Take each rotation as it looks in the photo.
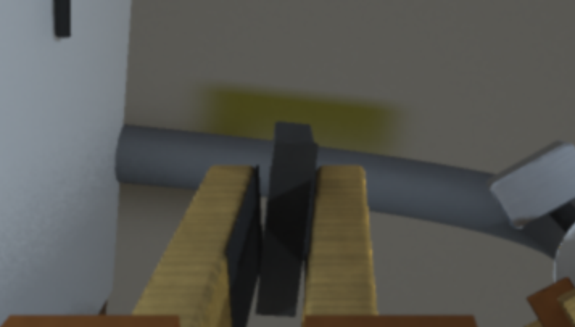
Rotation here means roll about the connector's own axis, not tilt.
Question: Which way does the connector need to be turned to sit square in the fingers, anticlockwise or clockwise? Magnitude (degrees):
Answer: 8° anticlockwise
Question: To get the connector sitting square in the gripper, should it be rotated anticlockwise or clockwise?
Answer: anticlockwise
